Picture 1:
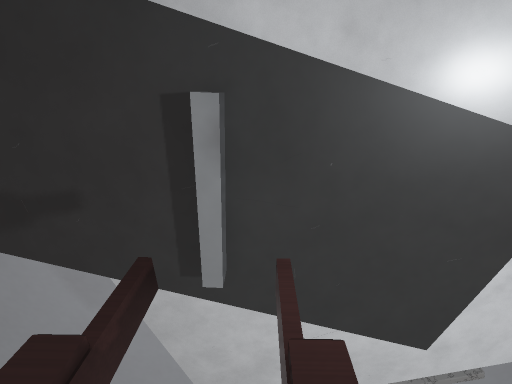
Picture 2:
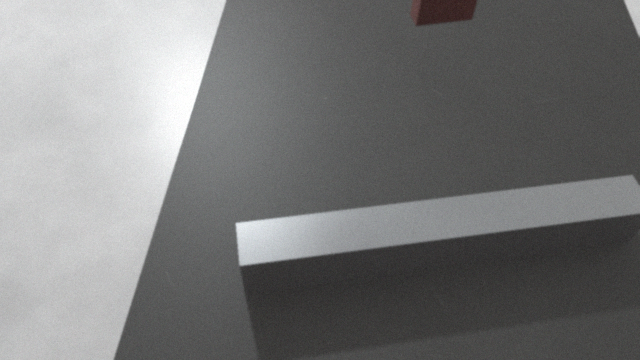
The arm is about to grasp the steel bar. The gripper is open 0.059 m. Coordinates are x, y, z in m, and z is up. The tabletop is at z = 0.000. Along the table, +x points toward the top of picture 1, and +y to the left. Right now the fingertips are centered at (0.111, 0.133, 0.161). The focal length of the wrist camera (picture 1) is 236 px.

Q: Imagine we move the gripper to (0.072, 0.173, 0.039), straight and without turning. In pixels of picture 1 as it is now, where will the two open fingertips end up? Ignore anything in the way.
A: (172, 217) and (228, 217)

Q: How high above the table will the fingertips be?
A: 0.039 m

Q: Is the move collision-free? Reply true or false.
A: true

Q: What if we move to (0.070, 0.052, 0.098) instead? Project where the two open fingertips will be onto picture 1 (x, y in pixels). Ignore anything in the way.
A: (297, 258) and (371, 258)

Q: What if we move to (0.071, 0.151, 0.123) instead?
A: (163, 277) and (245, 278)

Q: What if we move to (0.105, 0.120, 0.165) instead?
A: (180, 288) and (302, 290)

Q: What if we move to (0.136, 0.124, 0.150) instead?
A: (174, 217) and (294, 218)
